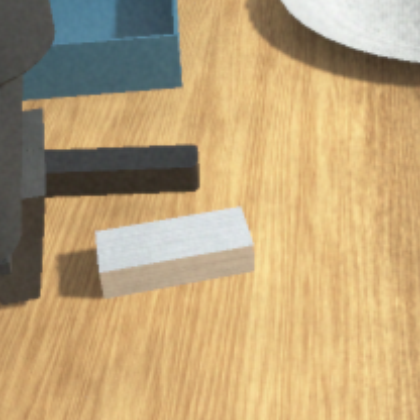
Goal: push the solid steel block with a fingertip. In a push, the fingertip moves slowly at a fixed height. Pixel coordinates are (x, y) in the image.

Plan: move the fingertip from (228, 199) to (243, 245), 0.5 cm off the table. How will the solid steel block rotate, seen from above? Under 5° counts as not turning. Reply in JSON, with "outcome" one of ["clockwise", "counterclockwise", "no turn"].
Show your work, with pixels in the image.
In the image, it goes mostly down.
The center of mass is at (174, 251). Projected to the push's height, it's at (175, 257).
The push's line passes right of the center of mass.
Pushing down, right of the center of mass, turns it clockwise.
Answer: {"outcome": "clockwise"}
